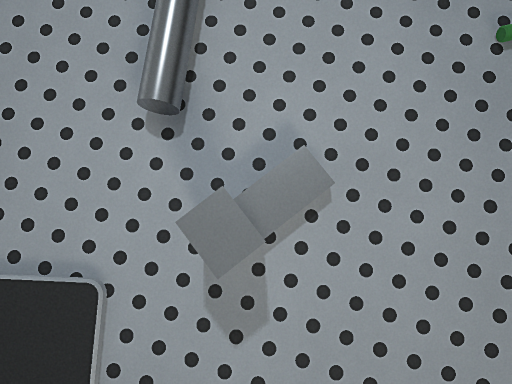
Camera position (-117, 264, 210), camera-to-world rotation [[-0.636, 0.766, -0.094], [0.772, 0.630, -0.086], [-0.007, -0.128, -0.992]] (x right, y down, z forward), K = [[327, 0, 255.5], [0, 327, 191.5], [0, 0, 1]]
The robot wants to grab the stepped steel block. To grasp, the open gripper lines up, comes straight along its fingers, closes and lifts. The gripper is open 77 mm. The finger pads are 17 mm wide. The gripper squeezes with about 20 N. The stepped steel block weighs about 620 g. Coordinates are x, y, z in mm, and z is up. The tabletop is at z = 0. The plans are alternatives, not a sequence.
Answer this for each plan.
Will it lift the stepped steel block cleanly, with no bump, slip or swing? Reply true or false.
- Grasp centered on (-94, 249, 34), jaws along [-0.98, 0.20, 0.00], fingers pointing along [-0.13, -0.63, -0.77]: true
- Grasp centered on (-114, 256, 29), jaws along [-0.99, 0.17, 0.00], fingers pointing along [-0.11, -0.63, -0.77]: true
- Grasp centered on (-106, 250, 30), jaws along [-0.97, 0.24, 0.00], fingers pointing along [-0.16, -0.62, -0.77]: true
